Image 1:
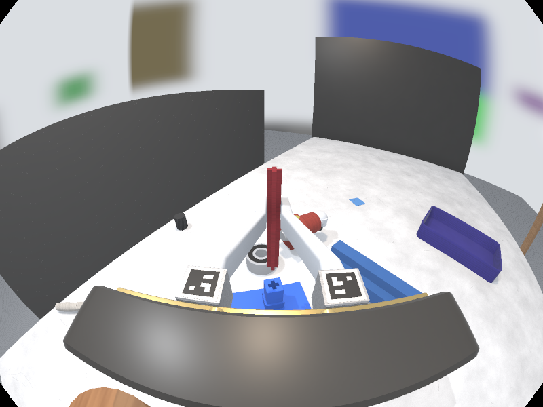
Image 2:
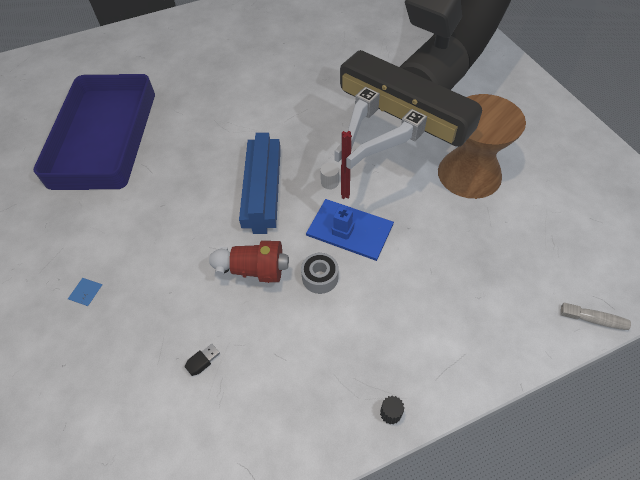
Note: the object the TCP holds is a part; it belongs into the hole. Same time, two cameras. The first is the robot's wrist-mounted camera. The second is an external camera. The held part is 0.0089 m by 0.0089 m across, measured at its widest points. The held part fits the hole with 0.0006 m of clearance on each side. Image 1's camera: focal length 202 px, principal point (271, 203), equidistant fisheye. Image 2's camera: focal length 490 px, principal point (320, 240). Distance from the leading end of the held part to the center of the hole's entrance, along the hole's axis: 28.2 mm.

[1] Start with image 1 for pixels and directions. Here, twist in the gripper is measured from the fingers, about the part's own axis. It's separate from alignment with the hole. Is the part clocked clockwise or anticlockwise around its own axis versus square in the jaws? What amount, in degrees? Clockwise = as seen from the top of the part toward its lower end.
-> Unclear from this view: probably between 7° clockwise and 24° anticlockwise. I'd look again from closer, or from another side.
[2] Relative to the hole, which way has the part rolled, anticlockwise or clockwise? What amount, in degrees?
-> Can't tell exactly from this view: somewhere between 33° clockwise and 2° clockwise. I'd look again from closer, or from another side.
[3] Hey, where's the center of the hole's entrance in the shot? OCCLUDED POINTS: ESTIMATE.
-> (273, 284)
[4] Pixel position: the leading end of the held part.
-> (272, 266)
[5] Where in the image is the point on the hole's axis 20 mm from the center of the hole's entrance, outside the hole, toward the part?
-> (273, 271)
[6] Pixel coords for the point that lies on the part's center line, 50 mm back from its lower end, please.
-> (273, 215)
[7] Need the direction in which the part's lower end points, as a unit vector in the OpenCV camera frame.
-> [-0.01, 0.86, 0.51]
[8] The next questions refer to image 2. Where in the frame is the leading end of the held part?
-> (345, 196)
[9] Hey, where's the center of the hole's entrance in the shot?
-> (343, 213)
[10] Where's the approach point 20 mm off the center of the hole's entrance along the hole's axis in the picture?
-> (343, 201)
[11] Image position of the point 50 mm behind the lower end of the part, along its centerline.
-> (346, 161)
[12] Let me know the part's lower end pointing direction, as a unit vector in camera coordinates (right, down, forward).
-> [0.03, 0.55, 0.83]
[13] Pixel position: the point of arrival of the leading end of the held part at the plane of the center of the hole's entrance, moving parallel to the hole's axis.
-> (344, 213)
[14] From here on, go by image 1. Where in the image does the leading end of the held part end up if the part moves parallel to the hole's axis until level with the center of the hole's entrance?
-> (272, 286)
